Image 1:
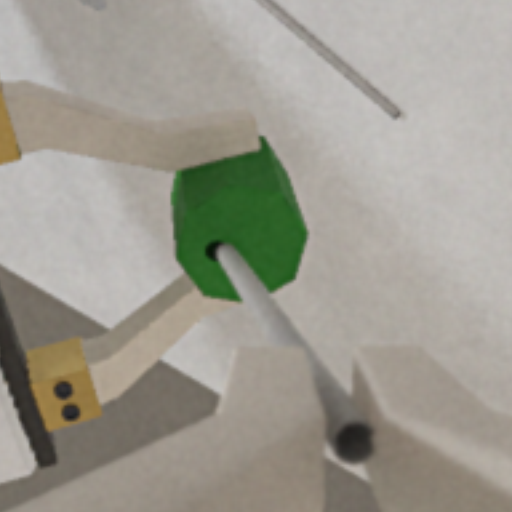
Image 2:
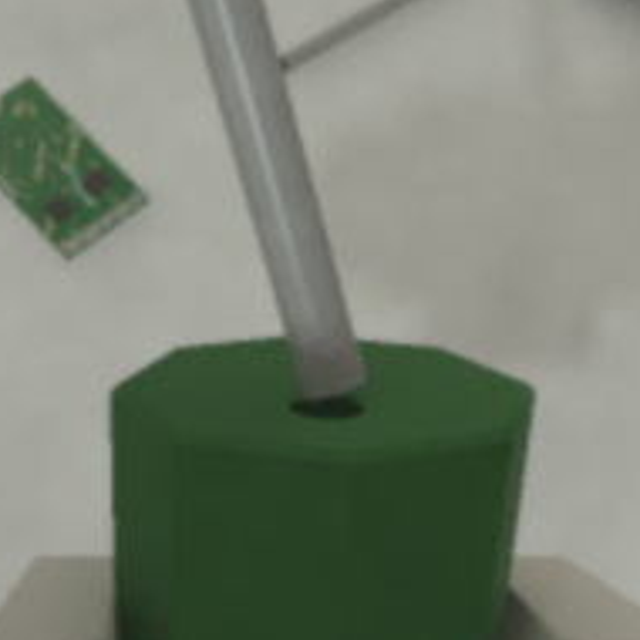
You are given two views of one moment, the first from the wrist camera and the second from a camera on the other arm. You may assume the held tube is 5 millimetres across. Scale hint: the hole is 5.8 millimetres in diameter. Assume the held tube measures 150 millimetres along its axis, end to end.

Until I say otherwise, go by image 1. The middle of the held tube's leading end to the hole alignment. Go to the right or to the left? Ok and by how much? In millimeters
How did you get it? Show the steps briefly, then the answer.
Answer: Tip at [226, 253], hole at [216, 250]
Gap along the axis ≈ 0.9 mm
Pushed straight in, it lands at [226, 252]
Its miss has a component of 9.7 px to the right
Scale that way ≈ 3.89 px/mm
Offset = 9.7 / 3.89 = 2.5 mm
So: Left, 2.5 mm

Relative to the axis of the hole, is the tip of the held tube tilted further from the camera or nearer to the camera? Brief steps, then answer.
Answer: Tip at [226, 253]
50 mm back along its center line: [248, 285]
If it were straight, that would be at [245, 359]
The difference has a component of 65.2 px nearer to the camera
At about 4.1 px/mm, that's 65.2 / 4.1 = 15.9 mm
Its back end leans asin(15.9 / 50) = 19° that way, so its tip points further from the camera
So: Further

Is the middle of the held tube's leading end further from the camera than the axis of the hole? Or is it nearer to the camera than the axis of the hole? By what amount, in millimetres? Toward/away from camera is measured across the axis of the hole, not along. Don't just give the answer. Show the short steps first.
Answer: Image 1: tip at [226, 253], hole at [216, 250]
Image 2: tip at [334, 387], hole at [327, 407]
Let g be the gap along the axis, d the offset away from image 1's camera, and s the offset to the right in image 1
s ≈ 2.5 mm
In image 1 it looks 1.1 mm out along the axis: 0.45 g + 0.89 d - 0.01 s = 1.1
In image 2 it looks 1.6 mm out along the axis: 0.96 g + 0.03 d + 0.29 s = 1.6
Solving: g = 0.9 mm, d = 0.8 mm
So: Further, 0.8 mm
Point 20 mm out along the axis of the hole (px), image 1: [222, 288]
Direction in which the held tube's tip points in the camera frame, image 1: [-0.12, -0.28, 0.95]
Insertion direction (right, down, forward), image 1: [-0.10, -0.57, 0.81]
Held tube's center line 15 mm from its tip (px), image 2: [280, 194]
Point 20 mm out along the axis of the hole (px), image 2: [344, 127]
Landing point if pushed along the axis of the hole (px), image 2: [333, 398]
